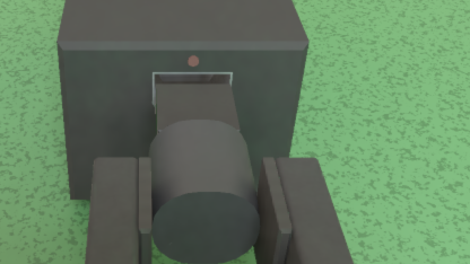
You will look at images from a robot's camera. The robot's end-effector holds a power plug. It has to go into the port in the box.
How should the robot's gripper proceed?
It's lined up and straight, so push it straight in.
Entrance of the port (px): (191, 97)
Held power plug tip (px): (192, 106)
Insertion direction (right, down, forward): [0.00, -0.58, 0.81]
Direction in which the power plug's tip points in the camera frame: [0.00, -0.58, 0.81]
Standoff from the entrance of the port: 2.9 mm
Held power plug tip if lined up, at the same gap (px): (192, 106)
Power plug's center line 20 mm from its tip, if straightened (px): (200, 179)
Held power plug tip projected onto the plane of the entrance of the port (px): (191, 98)
